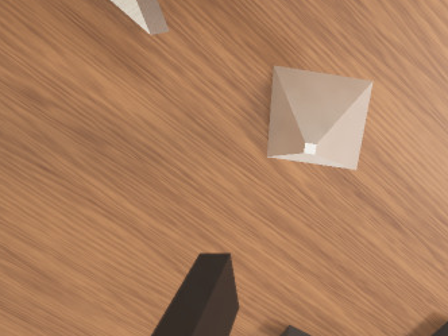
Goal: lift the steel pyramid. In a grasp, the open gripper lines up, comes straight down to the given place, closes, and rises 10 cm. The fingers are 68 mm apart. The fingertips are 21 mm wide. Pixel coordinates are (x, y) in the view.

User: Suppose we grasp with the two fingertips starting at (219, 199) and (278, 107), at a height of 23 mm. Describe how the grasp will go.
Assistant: A finger hits the steel pyramid on the way in.
